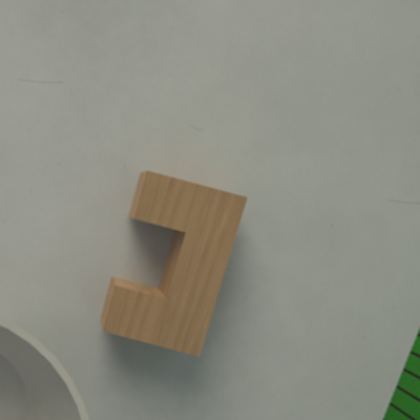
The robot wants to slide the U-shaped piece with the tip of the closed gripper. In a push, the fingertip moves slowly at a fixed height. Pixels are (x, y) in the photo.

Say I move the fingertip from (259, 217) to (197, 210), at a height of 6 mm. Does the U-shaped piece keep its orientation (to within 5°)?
No.
